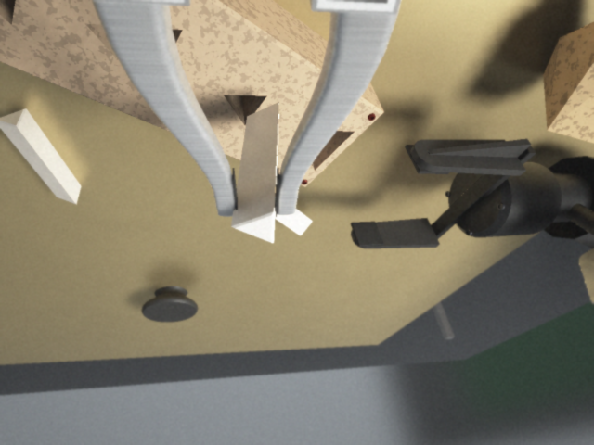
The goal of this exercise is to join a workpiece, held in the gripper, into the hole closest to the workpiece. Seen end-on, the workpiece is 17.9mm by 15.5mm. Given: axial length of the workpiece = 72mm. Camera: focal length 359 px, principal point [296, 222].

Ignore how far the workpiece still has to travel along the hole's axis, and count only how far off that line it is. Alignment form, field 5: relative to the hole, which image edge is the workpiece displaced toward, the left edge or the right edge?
Right edge
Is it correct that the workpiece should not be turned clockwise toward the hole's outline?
No
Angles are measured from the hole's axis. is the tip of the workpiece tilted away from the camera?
yes
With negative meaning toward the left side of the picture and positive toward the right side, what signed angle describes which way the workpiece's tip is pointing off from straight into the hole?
+8°
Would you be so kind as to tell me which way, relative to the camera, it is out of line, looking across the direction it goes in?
Toward the camera
